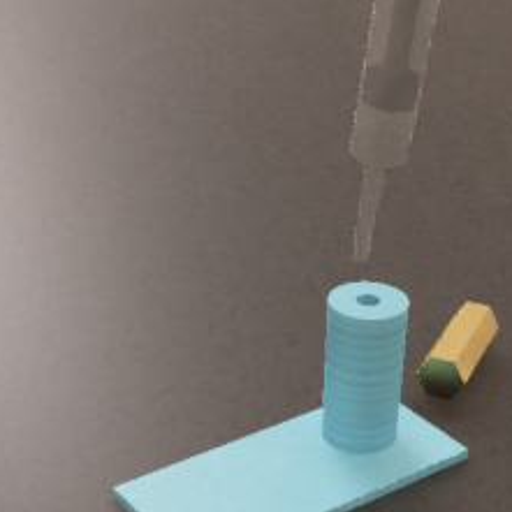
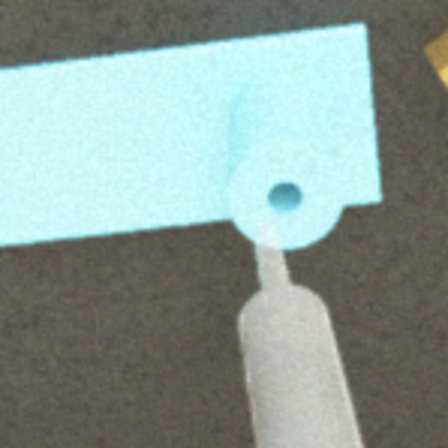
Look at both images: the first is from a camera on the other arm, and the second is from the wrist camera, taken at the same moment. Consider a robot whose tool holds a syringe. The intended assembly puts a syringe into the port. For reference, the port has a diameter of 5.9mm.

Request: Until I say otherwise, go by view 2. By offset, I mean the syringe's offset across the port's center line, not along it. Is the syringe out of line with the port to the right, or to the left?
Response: left
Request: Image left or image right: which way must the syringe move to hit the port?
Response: Image right
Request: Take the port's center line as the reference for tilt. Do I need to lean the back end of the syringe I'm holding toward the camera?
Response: Yes.
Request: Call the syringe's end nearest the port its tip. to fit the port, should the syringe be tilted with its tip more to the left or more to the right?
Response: right
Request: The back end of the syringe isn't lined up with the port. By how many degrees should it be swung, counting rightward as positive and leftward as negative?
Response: -5°
